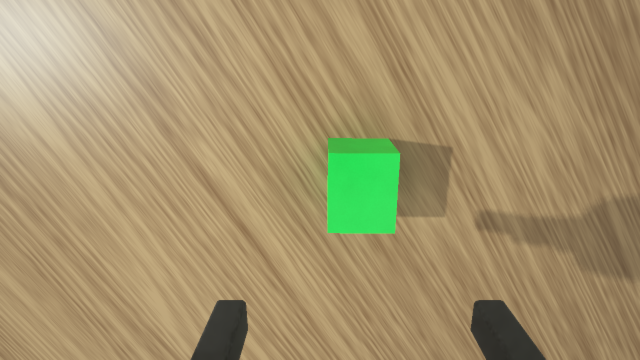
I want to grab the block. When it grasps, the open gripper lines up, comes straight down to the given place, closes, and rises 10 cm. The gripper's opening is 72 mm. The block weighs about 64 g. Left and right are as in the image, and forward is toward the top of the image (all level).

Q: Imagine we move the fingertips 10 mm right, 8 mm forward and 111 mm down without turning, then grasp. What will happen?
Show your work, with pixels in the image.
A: Open fingertips: (299, 185) and (421, 184)
Their height above the table: 21 mm
Way in: clear.
The fingers overlap it by 20 mm from their tips.
Width at the pads: 37 mm
Once gripped, the pads press on it head-on.
Weight: about 64 g
Center of mass: (359, 183), 1 mm horizontally from the middle of where it's gripped
The pads can hold that.
Answer: It's held firmly, and lifts cleanly.
